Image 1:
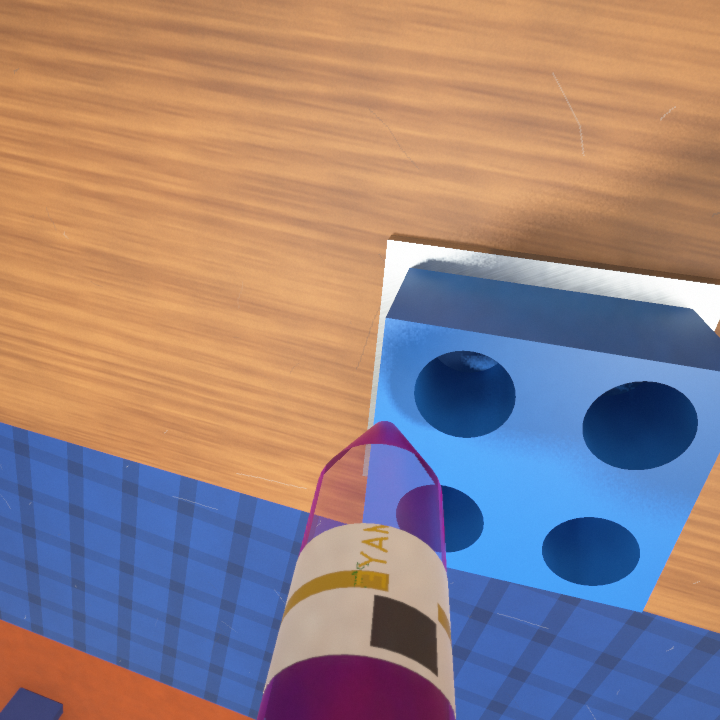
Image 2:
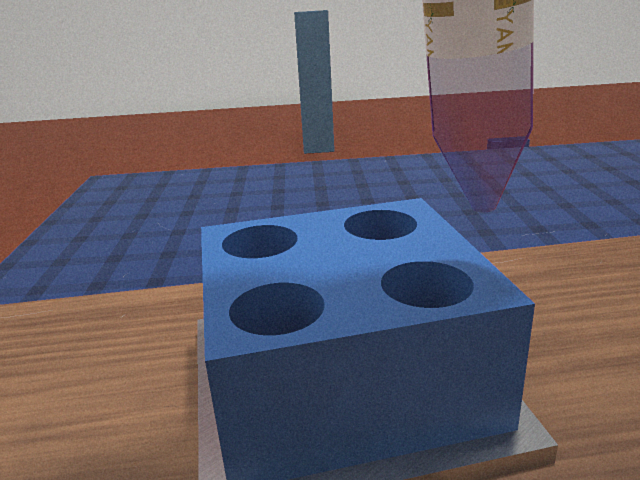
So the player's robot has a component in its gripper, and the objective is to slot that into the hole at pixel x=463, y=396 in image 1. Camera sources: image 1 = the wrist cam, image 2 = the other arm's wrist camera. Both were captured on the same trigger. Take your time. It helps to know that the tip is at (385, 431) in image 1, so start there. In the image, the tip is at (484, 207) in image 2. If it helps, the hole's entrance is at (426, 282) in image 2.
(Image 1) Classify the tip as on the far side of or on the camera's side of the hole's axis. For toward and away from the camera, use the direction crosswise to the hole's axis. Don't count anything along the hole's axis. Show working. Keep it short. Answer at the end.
Image 1: tip at (385, 431), hole at (463, 396)
Image 2: tip at (484, 207), hole at (426, 282)
Let g be the gap along the axis, d the offset away from image 1's camera, and s the offset to the right in image 1
s ≈ -19.8 mm
In image 1 it looks 12.0 mm out along the axis: 0.49 g + 0.86 d + 0.1 s = 12.0
In image 2 it looks 25.1 mm out along the axis: 0.86 g + 0.47 d - 0.18 s = 25.1
Solving: g = 23.5 mm, d = 2.9 mm
Final answer: Far side
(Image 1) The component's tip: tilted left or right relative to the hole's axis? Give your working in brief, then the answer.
Tip at (385, 431)
50 mm back along its center line: (370, 580)
If it were straight, that would be at (339, 575)
The difference has a component of 31.6 px right
At about 5.26 px/mm, that's 31.6 / 5.26 = 6.0 mm
Its rear end leans asin(6.0 / 50) = 7° that way, so its tip points left
Final answer: Left
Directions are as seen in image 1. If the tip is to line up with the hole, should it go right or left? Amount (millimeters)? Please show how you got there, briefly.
Tip at (385, 431), hole at (463, 396)
Gap along the axis ≈ 23.3 mm
Pushed straight in, it lands at (398, 390)
Its miss has a component of 65.4 px left
Scale that way ≈ 3.31 px/mm
Offset = 65.4 / 3.31 = 19.8 mm
Final answer: 19.8 mm right
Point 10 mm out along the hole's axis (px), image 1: (462, 413)
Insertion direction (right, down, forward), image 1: [0.22, -0.44, 0.87]
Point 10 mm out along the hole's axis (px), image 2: (427, 256)
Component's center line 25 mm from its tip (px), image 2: (481, 132)
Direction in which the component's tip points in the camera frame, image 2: [0.17, 0.88, 0.45]
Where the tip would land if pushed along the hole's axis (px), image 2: (479, 270)
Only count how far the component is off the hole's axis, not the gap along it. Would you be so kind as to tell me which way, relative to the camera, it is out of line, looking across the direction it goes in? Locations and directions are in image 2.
Away from the camera
